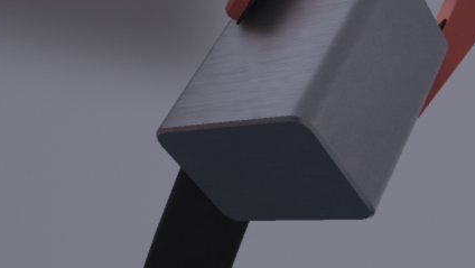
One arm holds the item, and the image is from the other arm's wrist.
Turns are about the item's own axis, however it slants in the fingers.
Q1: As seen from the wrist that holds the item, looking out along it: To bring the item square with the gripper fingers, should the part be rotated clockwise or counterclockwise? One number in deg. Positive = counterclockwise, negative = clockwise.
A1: -31
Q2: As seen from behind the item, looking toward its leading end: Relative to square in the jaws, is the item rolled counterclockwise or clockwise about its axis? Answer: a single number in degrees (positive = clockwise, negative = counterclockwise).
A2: -31
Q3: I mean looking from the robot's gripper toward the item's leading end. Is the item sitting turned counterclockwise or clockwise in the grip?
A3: counterclockwise
